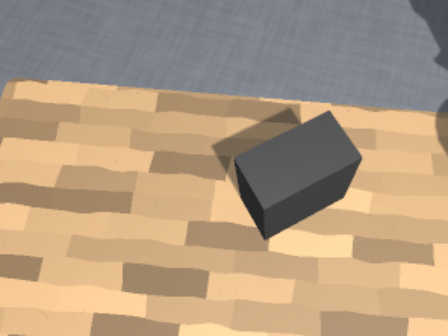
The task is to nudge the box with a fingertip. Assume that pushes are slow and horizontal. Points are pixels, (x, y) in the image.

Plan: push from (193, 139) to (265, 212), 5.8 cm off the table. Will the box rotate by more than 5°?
Yes.
